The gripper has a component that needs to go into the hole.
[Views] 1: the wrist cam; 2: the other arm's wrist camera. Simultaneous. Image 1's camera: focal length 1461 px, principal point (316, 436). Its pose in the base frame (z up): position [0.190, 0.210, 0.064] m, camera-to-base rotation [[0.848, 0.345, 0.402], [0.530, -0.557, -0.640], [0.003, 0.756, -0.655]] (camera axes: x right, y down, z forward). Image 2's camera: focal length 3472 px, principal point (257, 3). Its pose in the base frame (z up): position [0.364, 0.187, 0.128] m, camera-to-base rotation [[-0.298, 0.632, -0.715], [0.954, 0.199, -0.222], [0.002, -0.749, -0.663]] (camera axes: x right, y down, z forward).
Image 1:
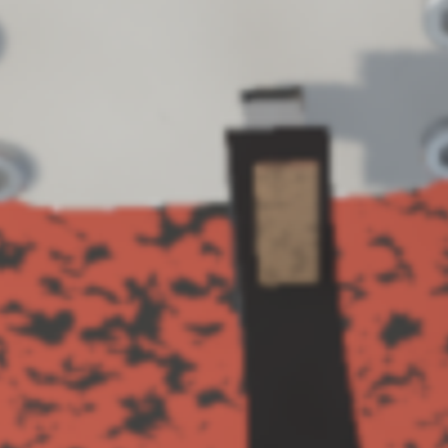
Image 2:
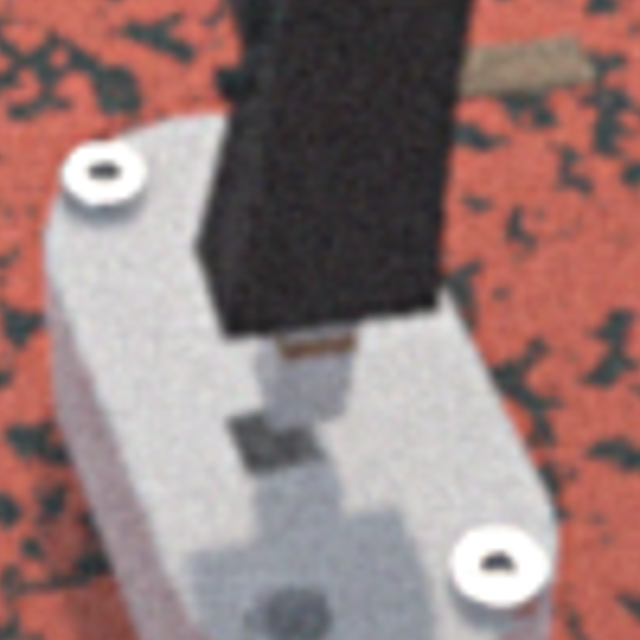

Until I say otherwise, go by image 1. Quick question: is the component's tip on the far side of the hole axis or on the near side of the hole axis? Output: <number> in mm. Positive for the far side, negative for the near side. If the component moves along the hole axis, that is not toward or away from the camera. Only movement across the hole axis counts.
-1.4
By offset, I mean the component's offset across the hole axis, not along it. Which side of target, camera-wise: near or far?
Near.
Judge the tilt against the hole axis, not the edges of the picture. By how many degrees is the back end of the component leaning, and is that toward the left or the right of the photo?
3.4°, toward the right.
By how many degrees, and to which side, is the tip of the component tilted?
3.4° to the left
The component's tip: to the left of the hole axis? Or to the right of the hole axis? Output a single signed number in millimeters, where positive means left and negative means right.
0.1
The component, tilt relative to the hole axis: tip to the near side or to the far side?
Far side
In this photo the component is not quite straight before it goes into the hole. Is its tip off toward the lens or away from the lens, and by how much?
Away from the lens, 4.7°
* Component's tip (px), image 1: (272, 116)
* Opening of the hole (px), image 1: (273, 113)
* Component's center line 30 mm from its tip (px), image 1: (292, 361)
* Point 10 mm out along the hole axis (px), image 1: (271, 191)
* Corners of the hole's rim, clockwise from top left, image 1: (239, 89), (302, 86), (306, 137), (245, 140)
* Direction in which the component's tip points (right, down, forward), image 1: [-0.07, -0.70, 0.71]
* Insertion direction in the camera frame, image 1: [0.00, -0.76, 0.66]
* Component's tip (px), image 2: (295, 409)
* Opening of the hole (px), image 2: (273, 437)
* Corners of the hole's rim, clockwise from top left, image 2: (222, 417), (299, 399), (326, 457), (247, 477)
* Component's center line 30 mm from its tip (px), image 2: (350, 67)
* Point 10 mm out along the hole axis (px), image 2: (274, 327)
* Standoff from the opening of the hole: 2.2 mm
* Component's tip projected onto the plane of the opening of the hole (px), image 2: (295, 433)
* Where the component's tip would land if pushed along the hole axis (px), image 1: (272, 100)
